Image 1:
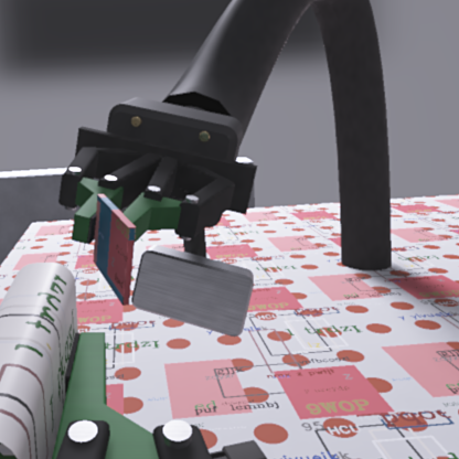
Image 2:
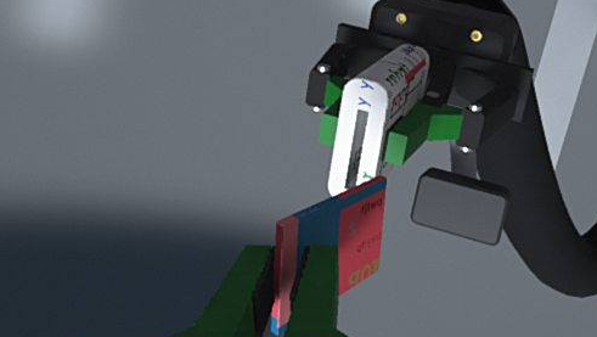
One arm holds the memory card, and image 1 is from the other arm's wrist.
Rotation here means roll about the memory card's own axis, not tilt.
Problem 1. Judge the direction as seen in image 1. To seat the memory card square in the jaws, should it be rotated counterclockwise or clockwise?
clockwise
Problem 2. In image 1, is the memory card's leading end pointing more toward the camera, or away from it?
toward
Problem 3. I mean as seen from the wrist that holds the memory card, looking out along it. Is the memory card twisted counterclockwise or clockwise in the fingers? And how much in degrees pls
clockwise, 6 degrees
